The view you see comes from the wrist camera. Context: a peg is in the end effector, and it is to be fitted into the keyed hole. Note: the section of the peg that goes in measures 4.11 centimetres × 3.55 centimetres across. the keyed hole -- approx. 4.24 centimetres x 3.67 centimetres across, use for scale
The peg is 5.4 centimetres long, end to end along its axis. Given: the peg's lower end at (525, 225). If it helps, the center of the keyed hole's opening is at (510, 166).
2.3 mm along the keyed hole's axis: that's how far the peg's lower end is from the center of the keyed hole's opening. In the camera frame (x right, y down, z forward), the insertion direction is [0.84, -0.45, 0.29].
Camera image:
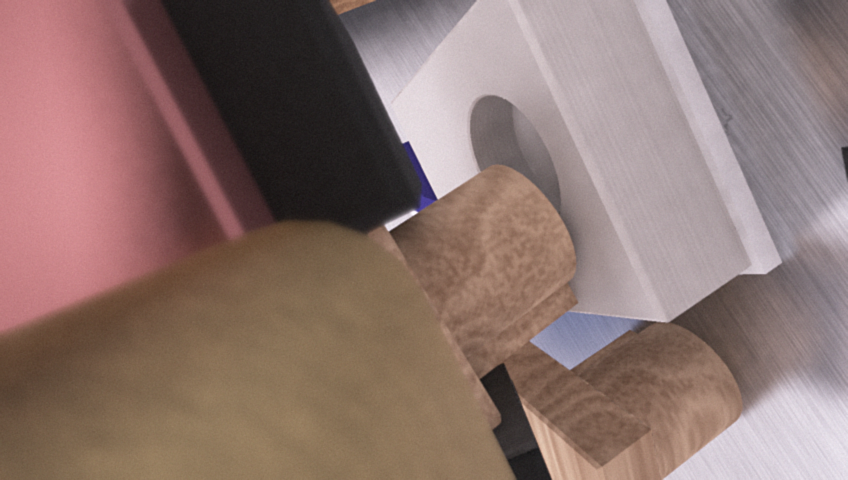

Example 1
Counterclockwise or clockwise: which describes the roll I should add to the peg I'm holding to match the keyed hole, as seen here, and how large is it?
Counterclockwise, 2°.

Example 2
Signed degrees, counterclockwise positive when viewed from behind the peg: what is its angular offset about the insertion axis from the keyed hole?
-2
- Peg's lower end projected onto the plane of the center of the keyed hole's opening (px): (532, 221)
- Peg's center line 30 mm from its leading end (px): (432, 290)
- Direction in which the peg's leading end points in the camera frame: [0.80, -0.53, 0.28]
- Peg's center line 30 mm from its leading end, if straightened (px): (426, 280)

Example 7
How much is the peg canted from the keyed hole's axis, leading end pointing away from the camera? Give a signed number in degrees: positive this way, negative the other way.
-1

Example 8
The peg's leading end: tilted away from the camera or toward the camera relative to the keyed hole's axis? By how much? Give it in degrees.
Toward, 1 deg

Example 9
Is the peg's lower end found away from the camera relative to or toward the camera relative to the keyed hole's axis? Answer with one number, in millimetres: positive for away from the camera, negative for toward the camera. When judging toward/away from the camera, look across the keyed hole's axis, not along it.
3.4

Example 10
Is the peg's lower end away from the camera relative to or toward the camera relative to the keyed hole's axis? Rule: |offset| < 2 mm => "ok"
Away

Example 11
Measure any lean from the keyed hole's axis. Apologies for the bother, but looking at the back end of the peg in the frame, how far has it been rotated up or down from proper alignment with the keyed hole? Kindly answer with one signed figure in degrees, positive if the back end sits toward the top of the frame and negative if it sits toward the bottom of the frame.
-5°

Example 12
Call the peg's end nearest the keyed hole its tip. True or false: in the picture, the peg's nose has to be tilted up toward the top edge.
False
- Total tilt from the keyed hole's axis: 5 deg
